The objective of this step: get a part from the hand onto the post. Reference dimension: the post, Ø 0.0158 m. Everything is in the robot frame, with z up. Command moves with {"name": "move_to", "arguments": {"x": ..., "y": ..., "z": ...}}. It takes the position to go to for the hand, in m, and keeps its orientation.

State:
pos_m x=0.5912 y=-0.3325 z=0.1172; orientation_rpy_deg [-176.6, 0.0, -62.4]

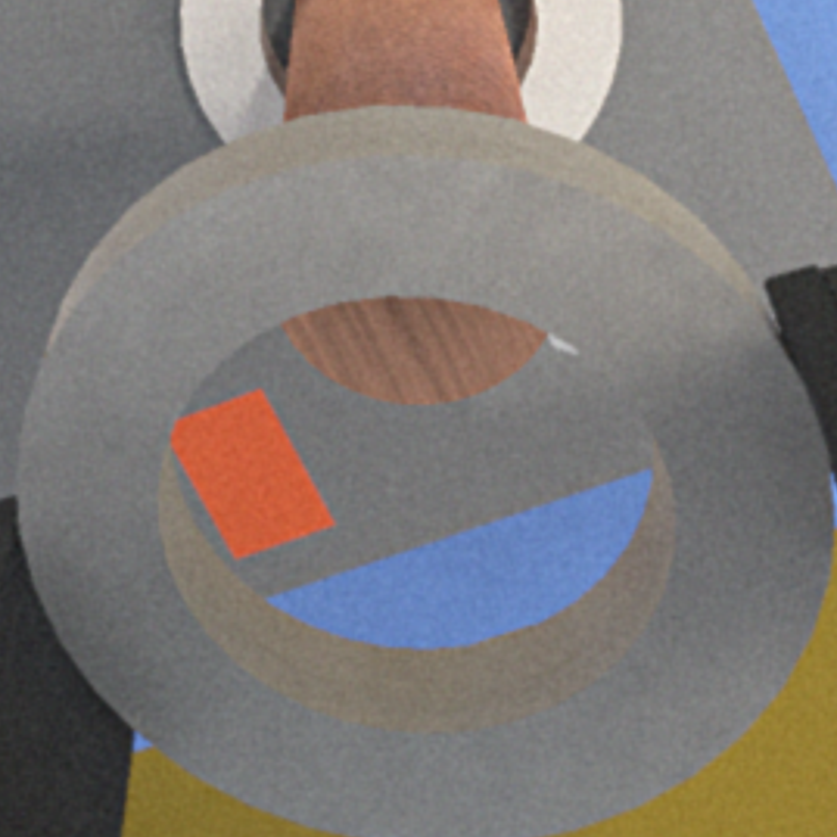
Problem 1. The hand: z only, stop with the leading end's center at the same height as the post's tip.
{"name": "move_to", "arguments": {"x": 0.5912, "y": -0.3325, "z": 0.1003}}
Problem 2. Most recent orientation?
[-176.6, 0.0, -62.4]
